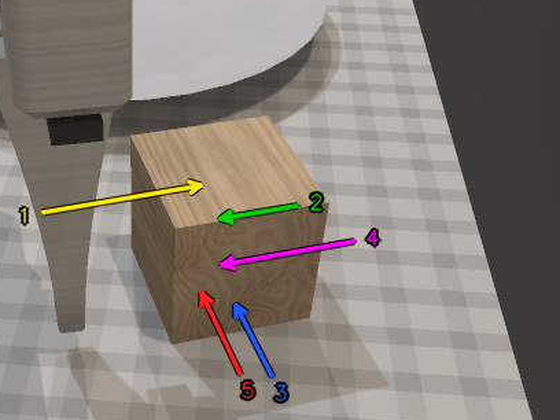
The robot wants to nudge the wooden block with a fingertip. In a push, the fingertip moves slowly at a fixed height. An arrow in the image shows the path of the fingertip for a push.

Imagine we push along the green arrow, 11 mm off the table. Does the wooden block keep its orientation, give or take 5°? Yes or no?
No

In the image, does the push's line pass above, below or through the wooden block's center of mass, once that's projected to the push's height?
Above it

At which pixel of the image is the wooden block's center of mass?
(220, 227)

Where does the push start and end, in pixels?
From (296, 205) to (220, 218)
